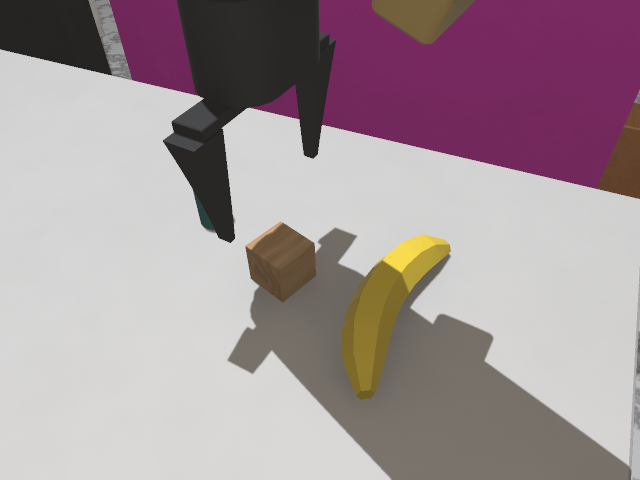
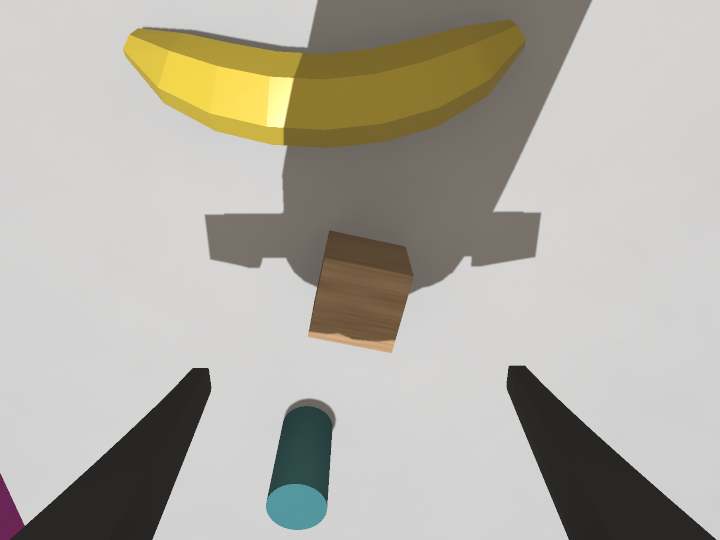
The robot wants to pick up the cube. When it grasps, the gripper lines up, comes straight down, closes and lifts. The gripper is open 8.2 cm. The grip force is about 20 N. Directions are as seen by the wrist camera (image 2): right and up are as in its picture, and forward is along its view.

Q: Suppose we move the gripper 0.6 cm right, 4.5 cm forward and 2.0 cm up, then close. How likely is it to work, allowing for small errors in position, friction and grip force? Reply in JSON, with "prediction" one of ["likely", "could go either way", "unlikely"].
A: {"prediction": "likely"}

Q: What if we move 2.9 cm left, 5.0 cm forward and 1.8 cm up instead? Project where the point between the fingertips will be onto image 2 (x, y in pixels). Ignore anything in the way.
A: (281, 299)

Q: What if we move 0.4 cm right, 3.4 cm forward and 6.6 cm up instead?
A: (371, 162)

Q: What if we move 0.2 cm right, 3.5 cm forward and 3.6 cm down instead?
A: (364, 459)
